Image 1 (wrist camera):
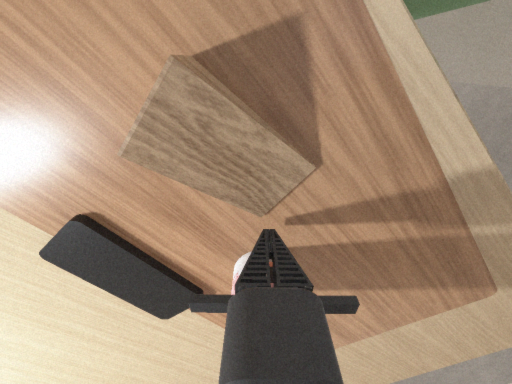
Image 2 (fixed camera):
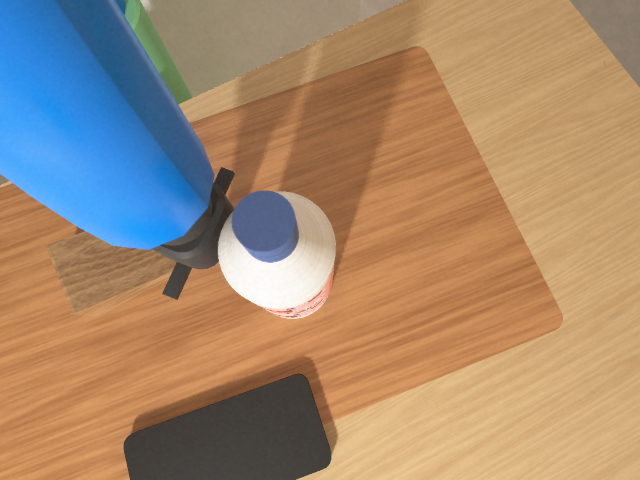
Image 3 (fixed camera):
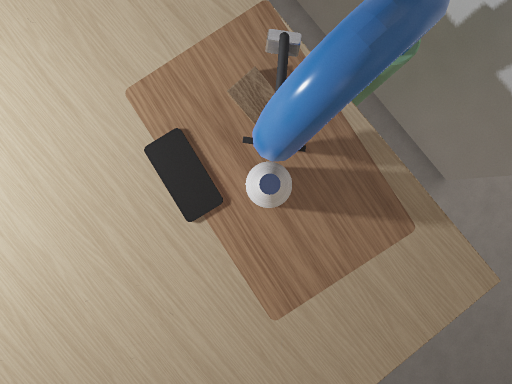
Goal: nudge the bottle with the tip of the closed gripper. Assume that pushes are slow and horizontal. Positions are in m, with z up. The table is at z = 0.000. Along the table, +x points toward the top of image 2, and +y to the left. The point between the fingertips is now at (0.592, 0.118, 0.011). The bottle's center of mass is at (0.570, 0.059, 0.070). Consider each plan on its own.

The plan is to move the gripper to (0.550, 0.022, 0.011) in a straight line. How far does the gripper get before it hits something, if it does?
About 0.007 m

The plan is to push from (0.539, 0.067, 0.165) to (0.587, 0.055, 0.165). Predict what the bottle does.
It starts to tip over.

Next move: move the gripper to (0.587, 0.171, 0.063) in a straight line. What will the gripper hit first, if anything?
Nothing

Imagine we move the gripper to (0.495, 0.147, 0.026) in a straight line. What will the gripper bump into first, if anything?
Nothing

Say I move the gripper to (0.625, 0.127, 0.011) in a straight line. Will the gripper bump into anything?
No
